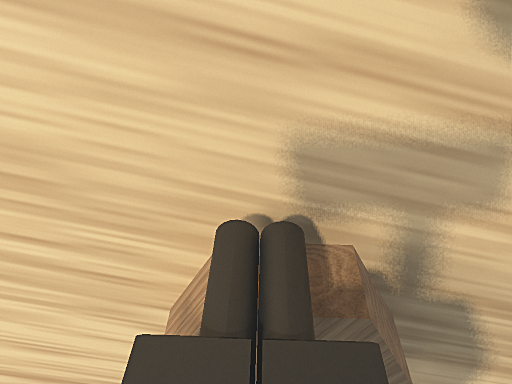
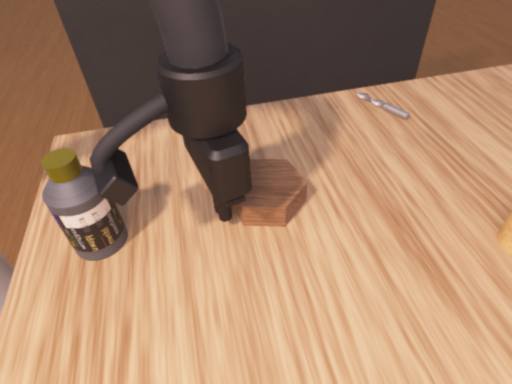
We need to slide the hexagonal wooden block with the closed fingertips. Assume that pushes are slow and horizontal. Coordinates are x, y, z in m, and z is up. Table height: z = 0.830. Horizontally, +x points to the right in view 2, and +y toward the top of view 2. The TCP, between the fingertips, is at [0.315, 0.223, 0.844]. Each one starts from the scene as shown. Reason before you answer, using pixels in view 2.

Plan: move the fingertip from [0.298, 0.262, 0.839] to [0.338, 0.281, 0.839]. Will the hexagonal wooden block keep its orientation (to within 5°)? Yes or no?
Center of mass: [266, 191]
Path: [211, 192] to [246, 180]
Looking along the push, its line passes 0.033 m left of the center of mass.
Pushing on the left turns it clockwise.
Answer: No

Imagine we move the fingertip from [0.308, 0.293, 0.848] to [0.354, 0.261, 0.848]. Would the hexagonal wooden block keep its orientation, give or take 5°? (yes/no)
Center of mass: [266, 191]
Path: [221, 168] to [260, 185]
Looking along the push, its line passes 0.001 m left of the center of mass.
That leaves almost no lever to turn it.
Answer: yes

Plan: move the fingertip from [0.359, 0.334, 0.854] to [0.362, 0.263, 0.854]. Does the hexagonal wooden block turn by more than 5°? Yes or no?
Center of mass: [266, 191]
Path: [263, 141] to [266, 179]
Looking along the push, its line passes 0.001 m left of the center of mass.
That leaves almost no lever to turn it.
Answer: No

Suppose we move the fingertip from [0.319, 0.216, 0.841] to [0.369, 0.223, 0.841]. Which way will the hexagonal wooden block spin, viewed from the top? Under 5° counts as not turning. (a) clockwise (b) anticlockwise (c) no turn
Center of mass: [266, 191]
Path: [227, 220] to [274, 213]
Looking along the push, its line passes 0.032 m right of the center of mass.
Pushing on the right turns it counterclockwise.
Answer: b

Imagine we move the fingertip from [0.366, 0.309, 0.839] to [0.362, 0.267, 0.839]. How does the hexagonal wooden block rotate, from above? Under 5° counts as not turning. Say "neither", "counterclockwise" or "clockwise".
Center of mass: [266, 191]
Path: [269, 163] to [267, 187]
The line of the push goes through the center of mass.
That leaves almost no lever to turn it.
Answer: neither

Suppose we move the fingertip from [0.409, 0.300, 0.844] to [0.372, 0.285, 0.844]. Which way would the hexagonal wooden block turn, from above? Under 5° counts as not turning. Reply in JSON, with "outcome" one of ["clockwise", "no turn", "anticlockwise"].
Center of mass: [266, 191]
Path: [306, 164] to [275, 173]
Looking along the push, its line passes 0.024 m right of the center of mass.
Pushing on the right turns it counterclockwise.
Answer: {"outcome": "anticlockwise"}
